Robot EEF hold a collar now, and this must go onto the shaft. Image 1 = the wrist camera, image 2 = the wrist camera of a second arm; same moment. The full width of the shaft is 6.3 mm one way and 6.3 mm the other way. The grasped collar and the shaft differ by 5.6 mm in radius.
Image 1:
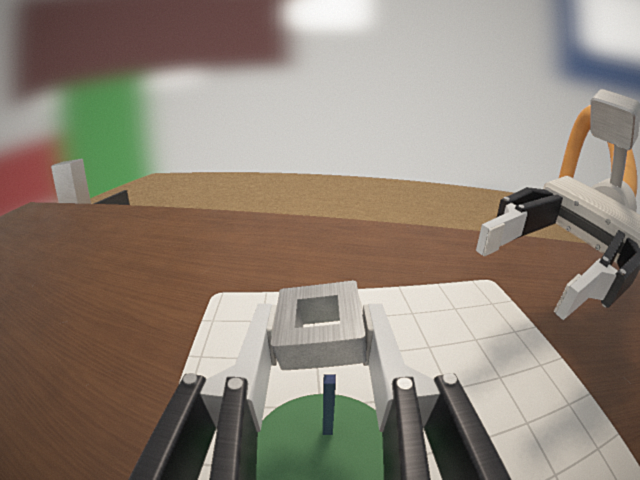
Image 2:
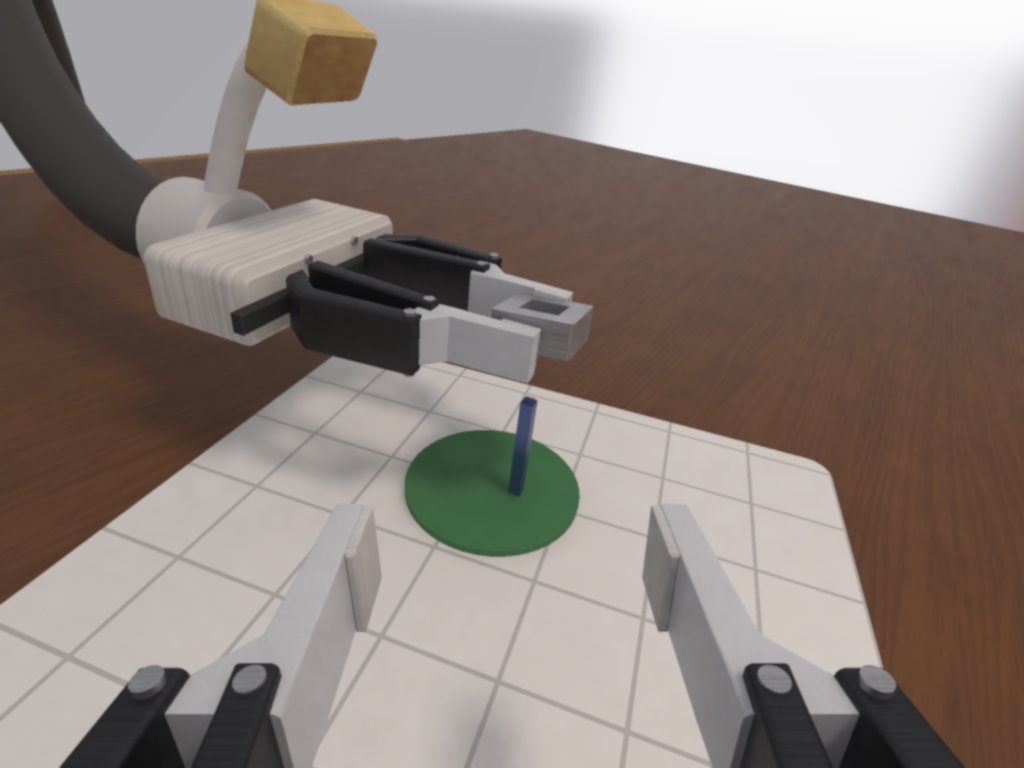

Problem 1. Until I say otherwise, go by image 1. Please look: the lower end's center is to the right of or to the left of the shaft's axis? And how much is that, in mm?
4 mm left
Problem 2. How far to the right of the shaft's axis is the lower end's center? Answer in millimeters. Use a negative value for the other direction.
-4
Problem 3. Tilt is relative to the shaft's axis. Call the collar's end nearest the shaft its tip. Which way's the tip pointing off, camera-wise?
Away from the camera.
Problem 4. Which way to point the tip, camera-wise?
Toward the camera.
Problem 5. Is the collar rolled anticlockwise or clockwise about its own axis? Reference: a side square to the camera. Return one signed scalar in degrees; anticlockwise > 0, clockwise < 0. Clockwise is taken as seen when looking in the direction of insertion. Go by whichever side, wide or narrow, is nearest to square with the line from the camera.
-8
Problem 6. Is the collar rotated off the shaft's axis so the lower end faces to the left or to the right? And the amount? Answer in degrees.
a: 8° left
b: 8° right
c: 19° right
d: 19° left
b
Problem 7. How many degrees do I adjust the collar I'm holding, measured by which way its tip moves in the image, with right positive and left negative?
-8°
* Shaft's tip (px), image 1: x=329, y=376
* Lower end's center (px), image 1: x=322, y=336
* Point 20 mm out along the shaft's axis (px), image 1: x=330, y=349
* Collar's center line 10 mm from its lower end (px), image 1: x=319, y=320
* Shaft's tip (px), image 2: x=529, y=398
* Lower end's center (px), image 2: x=540, y=341
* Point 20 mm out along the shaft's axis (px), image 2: x=535, y=361
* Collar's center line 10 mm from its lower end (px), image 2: x=543, y=319
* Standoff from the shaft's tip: 28 mm
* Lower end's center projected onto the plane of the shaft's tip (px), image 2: x=532, y=395
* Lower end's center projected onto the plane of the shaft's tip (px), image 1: x=322, y=376
